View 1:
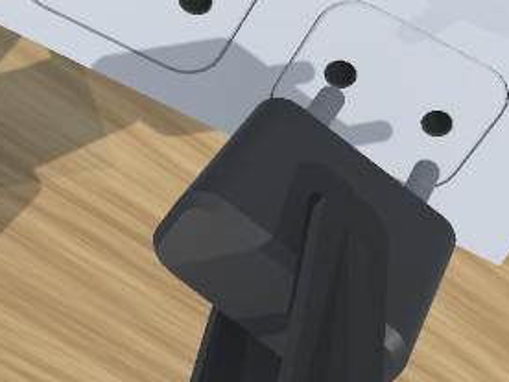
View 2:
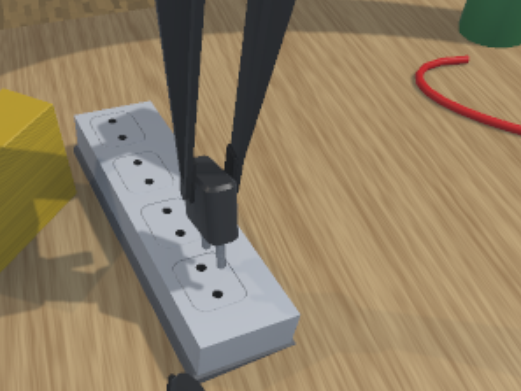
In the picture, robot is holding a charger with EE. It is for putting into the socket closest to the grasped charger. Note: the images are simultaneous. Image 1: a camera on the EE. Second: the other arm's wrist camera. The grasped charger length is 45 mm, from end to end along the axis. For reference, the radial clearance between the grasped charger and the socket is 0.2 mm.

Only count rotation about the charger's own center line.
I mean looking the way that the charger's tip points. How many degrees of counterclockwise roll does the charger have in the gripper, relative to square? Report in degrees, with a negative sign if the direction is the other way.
5.3

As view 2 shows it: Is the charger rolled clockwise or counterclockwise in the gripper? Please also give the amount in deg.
5.3° counterclockwise
